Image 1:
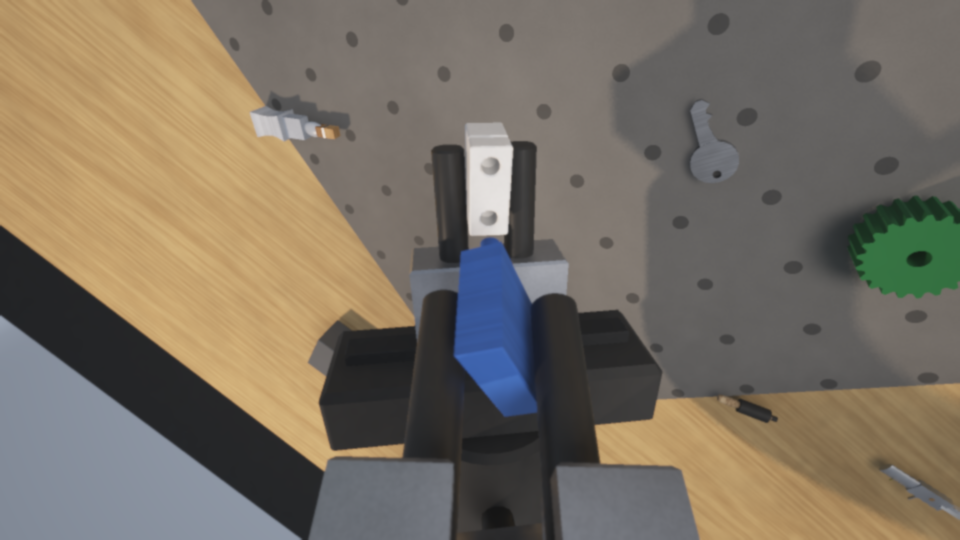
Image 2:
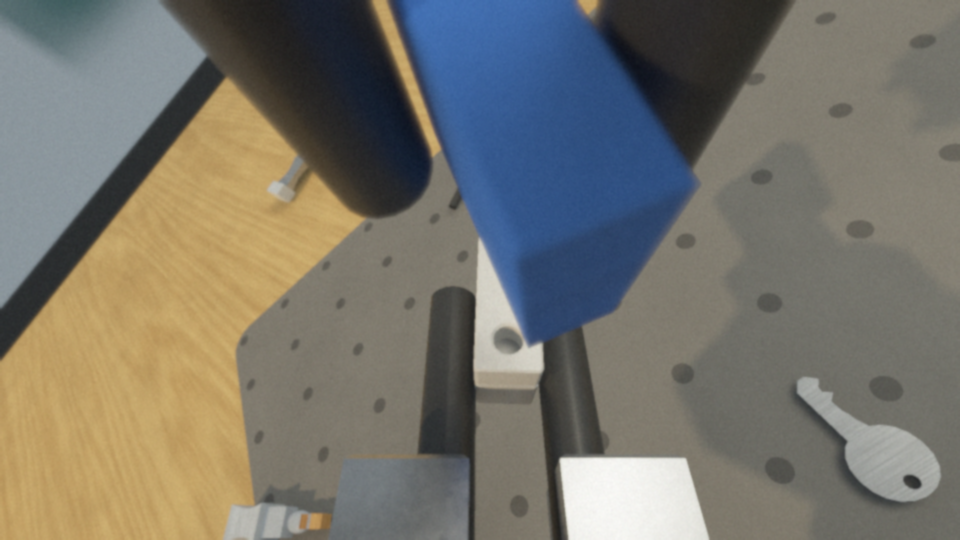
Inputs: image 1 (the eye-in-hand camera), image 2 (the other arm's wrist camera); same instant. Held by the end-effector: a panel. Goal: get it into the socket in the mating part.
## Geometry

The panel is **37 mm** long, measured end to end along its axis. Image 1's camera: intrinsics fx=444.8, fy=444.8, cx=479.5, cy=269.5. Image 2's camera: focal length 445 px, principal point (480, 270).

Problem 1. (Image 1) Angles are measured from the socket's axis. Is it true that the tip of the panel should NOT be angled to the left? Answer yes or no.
no
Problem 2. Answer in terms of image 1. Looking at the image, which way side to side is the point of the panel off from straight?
Right
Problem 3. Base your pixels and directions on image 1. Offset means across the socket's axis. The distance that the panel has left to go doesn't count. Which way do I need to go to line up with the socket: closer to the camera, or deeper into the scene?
Closer to the camera.
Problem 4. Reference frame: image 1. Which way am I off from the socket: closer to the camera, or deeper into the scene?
Deeper into the scene.
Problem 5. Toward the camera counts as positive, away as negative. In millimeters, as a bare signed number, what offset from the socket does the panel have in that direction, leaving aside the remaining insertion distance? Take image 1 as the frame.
-6.5
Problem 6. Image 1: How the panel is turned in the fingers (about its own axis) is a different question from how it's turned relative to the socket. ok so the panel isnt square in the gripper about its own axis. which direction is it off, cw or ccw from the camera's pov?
ccw
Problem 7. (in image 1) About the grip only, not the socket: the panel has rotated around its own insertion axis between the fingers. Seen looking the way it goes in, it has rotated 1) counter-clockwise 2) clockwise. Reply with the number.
1
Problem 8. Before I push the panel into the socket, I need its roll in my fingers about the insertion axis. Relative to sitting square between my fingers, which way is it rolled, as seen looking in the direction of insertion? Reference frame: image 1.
Counterclockwise
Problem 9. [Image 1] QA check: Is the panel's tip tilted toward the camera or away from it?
The tip is tilted 11° toward the camera.
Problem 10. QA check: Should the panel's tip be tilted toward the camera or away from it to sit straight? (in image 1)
The tip should be tilted 11° away from the camera.
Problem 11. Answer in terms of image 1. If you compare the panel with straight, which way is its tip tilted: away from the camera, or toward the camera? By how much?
Toward the camera, 11 degrees
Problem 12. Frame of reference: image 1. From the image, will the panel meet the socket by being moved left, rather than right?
No
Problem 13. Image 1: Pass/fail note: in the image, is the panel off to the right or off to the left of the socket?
Off to the left
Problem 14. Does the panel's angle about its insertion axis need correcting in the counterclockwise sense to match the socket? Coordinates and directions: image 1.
No.
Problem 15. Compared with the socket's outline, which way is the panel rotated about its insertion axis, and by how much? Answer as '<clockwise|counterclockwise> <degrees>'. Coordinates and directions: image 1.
counterclockwise 23
